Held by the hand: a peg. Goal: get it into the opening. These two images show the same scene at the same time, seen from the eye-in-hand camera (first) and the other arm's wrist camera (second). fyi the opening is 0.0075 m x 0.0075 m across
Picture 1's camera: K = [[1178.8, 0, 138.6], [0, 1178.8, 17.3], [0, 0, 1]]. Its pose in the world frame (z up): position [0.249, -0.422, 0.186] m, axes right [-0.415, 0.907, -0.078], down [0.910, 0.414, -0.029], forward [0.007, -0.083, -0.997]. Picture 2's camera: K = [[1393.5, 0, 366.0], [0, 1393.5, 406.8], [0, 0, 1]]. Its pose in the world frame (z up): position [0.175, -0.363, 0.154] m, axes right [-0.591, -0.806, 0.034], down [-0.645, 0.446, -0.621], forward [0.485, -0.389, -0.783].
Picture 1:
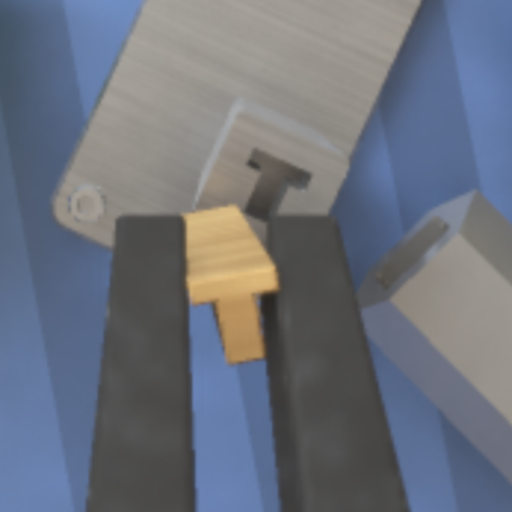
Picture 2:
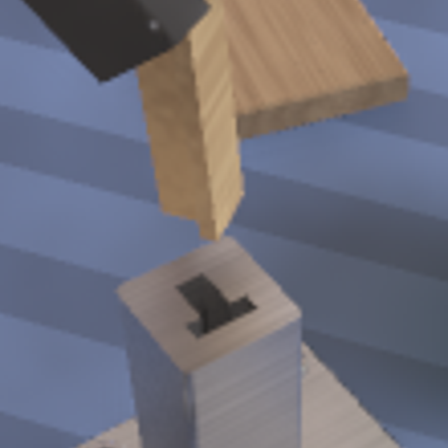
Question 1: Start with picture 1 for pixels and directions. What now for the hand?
Swing the peg's rear end 4° left, pivoting on its tip. Twist it 35° clockwise, as seen from its rear end. Shift the peg 7.0 mm right and 5.4 mm up in the image. Then push it straight in.
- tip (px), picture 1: [210, 241]
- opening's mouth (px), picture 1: [270, 189]
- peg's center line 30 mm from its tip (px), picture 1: [230, 295]
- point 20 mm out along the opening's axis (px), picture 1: [276, 213]
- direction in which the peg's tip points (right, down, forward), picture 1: [0.00, 0.03, 1.00]
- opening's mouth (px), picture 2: [208, 301]
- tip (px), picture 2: [199, 211]
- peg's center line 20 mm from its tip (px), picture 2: [177, 65]
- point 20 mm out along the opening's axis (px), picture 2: [196, 155]
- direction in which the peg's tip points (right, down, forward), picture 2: [0.00, 0.57, 0.82]
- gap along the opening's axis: 4.6 mm
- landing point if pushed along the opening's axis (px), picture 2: [202, 242]
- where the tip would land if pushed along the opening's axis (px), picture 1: [210, 235]
